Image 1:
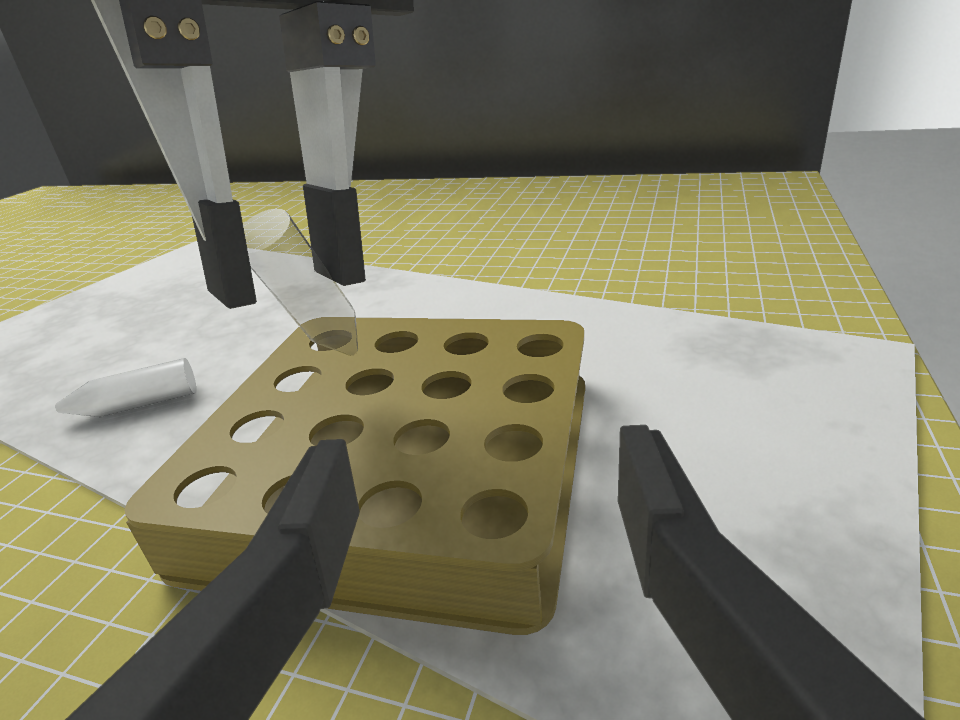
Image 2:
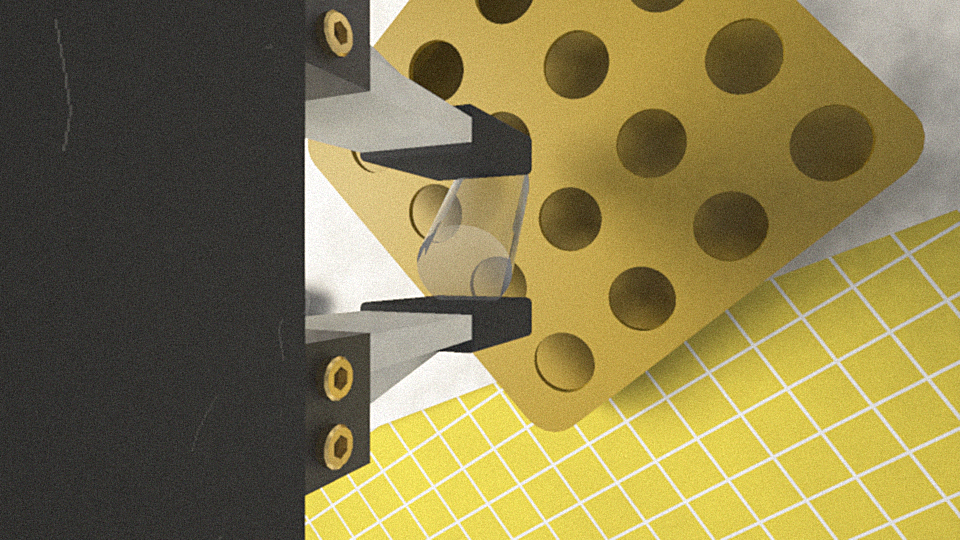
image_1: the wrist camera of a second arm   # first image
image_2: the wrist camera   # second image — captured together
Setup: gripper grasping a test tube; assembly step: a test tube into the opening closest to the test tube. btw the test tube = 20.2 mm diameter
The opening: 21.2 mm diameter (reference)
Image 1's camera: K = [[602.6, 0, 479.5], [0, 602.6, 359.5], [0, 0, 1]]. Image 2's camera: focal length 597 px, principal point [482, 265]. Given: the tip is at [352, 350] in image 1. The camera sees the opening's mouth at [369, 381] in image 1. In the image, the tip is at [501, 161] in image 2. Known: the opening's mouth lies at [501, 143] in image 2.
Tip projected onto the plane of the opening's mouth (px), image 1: [363, 394]
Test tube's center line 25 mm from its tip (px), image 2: [489, 193]

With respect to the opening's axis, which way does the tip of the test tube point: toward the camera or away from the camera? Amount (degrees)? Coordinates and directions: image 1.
18 degrees away

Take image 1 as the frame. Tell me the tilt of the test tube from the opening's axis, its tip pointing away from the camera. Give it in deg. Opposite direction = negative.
+18

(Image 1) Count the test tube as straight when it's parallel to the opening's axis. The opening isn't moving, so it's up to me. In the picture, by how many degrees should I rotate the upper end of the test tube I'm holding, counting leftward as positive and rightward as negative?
-17°
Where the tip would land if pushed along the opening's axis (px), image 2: [521, 162]
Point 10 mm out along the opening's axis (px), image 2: [490, 142]
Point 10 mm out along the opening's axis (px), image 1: [365, 361]
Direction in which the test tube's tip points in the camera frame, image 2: [0.15, -0.49, 0.86]

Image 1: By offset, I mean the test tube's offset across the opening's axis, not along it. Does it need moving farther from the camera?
Yes.
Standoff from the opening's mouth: 21.2 mm
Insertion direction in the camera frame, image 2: [0.36, -0.14, 0.92]

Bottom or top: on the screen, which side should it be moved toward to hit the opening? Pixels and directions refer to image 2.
top

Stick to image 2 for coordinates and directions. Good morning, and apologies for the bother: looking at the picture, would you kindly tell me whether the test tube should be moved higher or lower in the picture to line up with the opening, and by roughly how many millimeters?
Higher, by 5.5 mm
